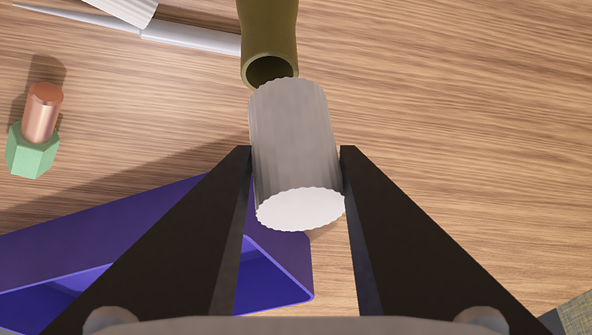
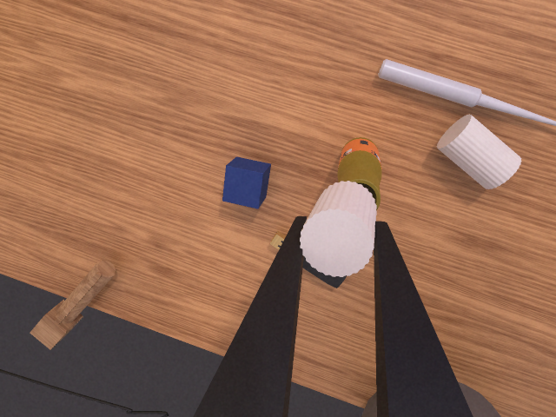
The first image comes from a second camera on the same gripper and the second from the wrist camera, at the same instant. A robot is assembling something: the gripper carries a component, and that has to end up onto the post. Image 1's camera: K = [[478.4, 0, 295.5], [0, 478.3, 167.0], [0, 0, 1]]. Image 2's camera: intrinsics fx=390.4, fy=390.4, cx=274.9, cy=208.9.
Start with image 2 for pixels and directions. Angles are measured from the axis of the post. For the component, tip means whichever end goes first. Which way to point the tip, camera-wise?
Toward the camera.
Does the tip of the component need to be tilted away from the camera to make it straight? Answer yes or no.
no
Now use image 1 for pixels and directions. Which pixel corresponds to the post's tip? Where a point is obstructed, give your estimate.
(269, 74)
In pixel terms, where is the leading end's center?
(287, 104)
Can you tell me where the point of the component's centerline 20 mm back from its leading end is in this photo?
(295, 167)
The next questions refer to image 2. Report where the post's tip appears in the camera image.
(358, 199)
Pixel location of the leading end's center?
(346, 209)
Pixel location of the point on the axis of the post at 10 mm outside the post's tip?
(358, 208)
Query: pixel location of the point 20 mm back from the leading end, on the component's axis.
(340, 229)
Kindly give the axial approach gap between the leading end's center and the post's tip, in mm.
11.7
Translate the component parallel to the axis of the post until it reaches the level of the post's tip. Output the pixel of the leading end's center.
(347, 198)
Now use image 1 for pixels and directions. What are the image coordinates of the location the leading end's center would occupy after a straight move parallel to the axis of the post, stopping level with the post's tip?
(285, 74)
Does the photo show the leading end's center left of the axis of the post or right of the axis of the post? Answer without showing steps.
Right
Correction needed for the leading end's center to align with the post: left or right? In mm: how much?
4.3 mm left
